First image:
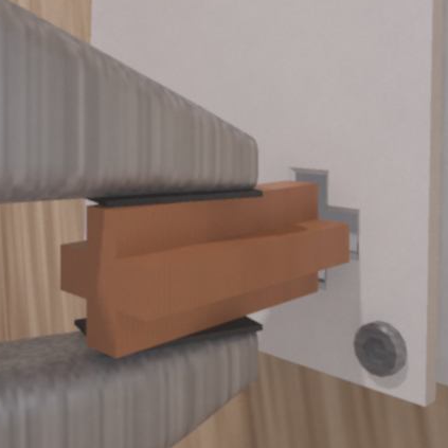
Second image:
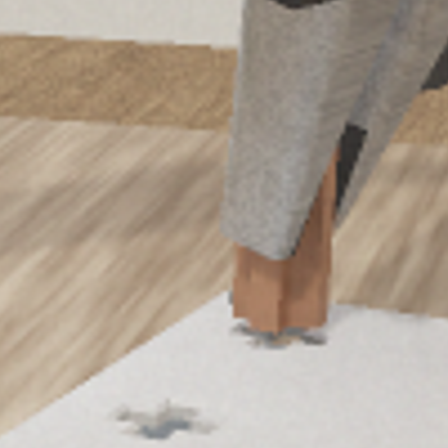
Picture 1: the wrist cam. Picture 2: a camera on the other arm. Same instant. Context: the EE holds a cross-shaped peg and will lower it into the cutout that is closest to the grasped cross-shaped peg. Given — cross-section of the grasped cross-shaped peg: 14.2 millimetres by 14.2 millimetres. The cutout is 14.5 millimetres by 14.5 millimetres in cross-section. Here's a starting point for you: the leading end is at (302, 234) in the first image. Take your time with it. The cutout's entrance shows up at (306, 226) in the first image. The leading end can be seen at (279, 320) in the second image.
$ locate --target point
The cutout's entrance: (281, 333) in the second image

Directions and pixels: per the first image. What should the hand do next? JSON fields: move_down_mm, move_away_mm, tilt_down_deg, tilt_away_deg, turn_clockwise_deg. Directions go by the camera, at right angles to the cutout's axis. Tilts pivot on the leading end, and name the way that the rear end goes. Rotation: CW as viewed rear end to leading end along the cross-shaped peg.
{"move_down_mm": -1.0, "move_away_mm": 0.4, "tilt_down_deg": -2, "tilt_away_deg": -1, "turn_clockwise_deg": 0}
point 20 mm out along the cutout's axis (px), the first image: (207, 241)
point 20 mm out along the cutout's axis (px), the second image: (284, 210)
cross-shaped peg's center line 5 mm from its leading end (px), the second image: (281, 289)
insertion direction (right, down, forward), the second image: [-0.03, 0.94, 0.34]
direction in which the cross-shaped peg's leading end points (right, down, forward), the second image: [-0.06, 0.95, 0.31]
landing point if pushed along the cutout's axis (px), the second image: (279, 331)
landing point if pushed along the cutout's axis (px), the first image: (310, 233)
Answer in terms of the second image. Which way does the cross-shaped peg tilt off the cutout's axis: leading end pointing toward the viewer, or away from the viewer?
toward
